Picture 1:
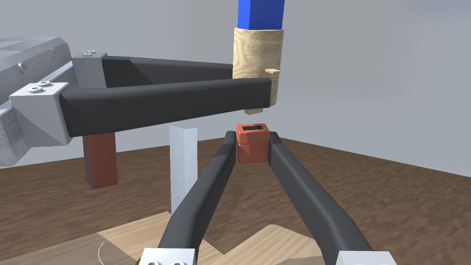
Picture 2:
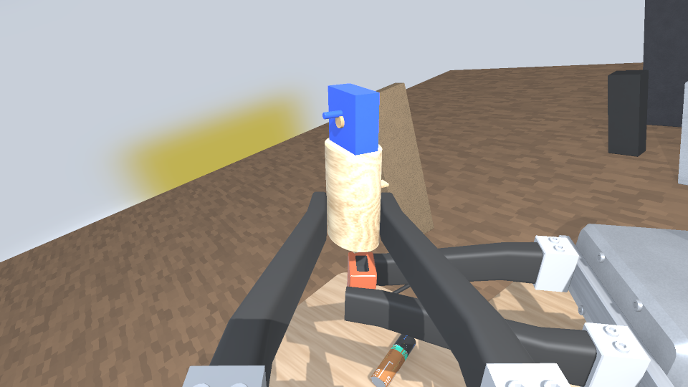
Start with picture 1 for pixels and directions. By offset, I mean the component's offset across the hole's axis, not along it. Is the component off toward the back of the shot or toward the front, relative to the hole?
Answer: Toward the back
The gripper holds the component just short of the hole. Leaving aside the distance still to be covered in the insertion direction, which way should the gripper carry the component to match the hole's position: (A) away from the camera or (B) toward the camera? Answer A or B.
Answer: B
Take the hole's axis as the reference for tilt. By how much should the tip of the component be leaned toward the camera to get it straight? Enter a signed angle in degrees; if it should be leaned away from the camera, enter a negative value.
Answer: -3°
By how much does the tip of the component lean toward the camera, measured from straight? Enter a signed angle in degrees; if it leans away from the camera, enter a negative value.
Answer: 3°
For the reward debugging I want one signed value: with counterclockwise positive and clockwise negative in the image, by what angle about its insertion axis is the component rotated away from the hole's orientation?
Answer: 26°
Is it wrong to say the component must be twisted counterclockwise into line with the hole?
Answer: Yes
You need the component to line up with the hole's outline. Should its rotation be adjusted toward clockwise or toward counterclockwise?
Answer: It should be adjusted toward clockwise.
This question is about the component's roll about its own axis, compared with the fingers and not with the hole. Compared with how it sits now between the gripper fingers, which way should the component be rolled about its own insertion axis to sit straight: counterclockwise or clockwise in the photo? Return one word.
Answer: clockwise
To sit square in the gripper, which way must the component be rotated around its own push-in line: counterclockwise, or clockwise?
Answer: It must be rotated clockwise, by 26 degrees.
